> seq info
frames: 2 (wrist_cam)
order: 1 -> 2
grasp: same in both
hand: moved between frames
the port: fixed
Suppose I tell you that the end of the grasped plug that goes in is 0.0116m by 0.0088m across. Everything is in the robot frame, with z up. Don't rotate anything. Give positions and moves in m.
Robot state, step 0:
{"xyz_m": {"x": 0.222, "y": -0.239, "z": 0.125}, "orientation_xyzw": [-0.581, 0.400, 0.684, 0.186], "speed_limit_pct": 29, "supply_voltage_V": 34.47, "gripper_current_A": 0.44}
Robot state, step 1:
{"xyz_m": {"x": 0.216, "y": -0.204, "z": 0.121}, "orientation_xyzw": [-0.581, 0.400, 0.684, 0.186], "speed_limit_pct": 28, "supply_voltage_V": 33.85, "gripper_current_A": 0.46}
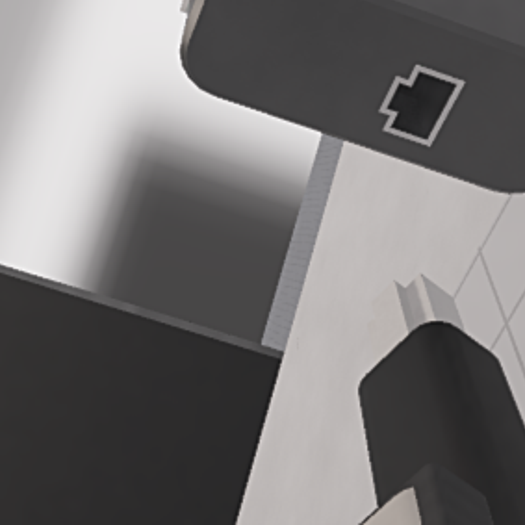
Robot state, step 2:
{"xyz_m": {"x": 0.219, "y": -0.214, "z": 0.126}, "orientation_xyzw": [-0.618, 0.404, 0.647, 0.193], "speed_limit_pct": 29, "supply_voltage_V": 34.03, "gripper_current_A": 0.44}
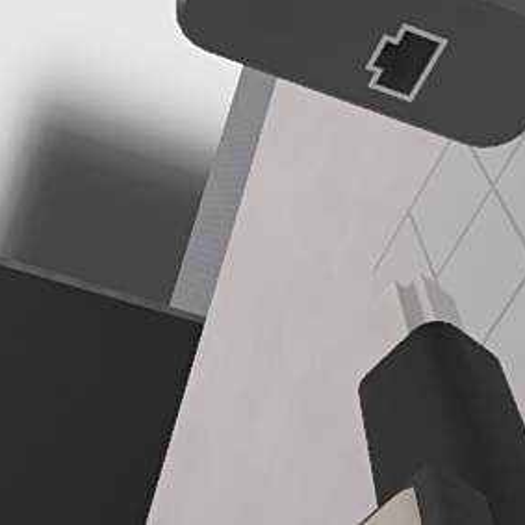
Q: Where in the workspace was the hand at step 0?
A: {"x": 0.222, "y": -0.239, "z": 0.125}
